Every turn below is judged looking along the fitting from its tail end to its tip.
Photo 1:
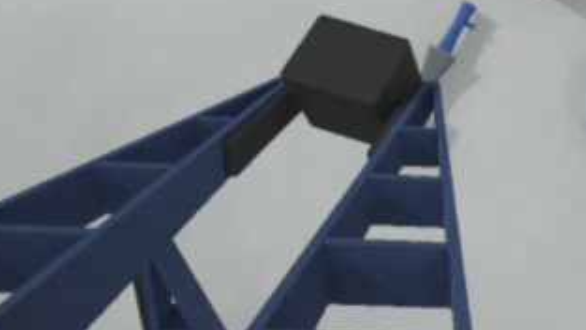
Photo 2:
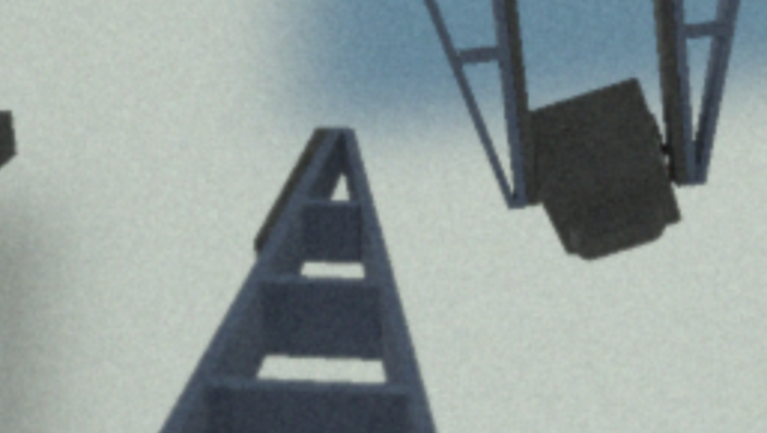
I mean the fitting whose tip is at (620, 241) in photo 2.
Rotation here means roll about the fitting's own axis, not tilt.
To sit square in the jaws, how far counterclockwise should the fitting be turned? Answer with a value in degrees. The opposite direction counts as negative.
16
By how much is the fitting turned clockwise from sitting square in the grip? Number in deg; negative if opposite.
16
